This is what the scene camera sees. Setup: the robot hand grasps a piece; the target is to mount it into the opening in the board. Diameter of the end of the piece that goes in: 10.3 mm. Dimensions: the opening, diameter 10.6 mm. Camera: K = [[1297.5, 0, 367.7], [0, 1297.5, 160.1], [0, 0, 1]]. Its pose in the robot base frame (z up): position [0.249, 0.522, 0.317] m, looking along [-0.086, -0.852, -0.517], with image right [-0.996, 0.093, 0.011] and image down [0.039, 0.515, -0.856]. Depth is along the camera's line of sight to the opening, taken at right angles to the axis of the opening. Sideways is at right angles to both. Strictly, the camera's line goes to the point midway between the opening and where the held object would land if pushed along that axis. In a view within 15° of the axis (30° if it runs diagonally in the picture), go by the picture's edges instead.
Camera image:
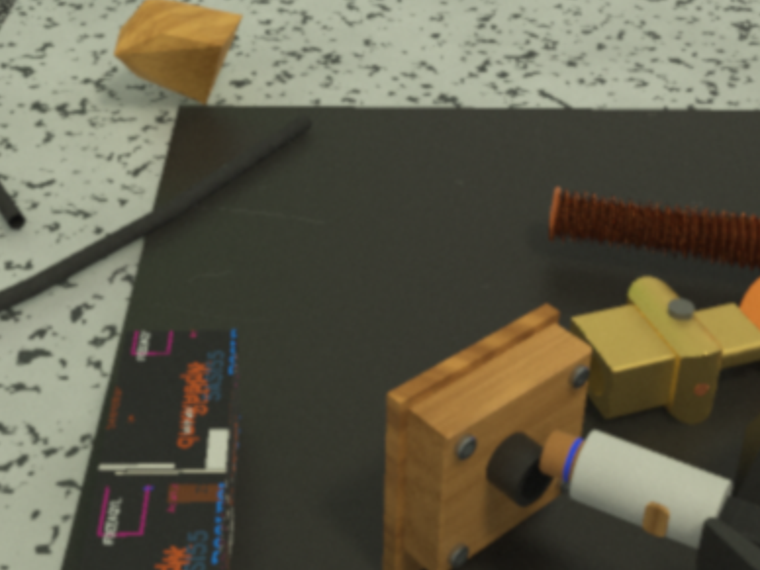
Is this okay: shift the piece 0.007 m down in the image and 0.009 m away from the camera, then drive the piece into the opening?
No. Swing the piece's back end 15° down in the image and 13° towards the camera, pivoting on its tip. Then make that move, and push it straight in.
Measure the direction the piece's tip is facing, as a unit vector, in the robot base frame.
[0.82, -0.58, 0.00]
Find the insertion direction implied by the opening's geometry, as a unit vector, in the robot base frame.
[0.57, -0.82, 0.00]
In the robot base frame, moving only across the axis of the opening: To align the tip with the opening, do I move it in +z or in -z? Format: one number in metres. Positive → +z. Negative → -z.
-0.012
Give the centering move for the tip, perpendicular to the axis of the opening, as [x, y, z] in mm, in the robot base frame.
[-0.2, -0.2, -12.0]
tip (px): (548, 450)
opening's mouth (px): (536, 480)
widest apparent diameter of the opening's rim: 44 px
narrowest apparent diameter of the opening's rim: 20 px
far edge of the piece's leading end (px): (552, 455)
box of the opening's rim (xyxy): [521, 461, 551, 499]
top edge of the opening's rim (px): (549, 462)
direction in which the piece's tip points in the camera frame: [-0.87, -0.27, 0.42]
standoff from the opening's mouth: 0.003 m
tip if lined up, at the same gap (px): (545, 487)
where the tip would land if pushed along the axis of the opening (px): (539, 443)
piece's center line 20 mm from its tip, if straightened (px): (614, 499)
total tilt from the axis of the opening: 20°
